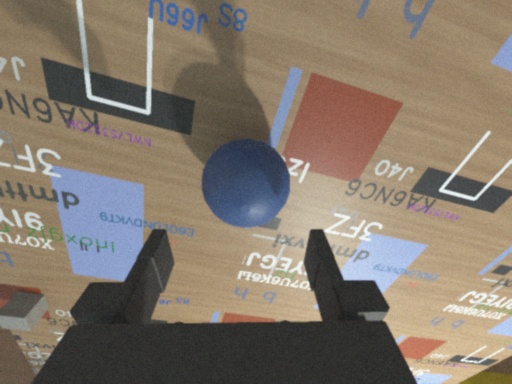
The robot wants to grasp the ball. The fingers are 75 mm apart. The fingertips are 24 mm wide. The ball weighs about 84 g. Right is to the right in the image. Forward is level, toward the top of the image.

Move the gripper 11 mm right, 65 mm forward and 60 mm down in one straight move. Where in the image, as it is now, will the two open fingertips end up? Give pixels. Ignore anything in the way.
[196, 102] and [314, 104]

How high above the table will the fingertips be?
25 mm

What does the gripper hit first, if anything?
Nothing

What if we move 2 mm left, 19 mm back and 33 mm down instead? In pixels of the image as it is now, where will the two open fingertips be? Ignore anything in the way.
[188, 231] and [290, 231]

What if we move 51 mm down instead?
[191, 197] and [291, 197]

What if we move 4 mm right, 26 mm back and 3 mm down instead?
[187, 272] and [306, 272]

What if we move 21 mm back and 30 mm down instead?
[189, 237] and [293, 237]

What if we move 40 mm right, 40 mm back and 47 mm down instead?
[245, 238] and [334, 238]

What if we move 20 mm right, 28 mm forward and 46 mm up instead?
[171, 291] and [412, 289]

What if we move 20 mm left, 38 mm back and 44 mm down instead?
[172, 241] and [264, 240]

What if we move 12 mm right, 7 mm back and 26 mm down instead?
[202, 225] and [313, 225]
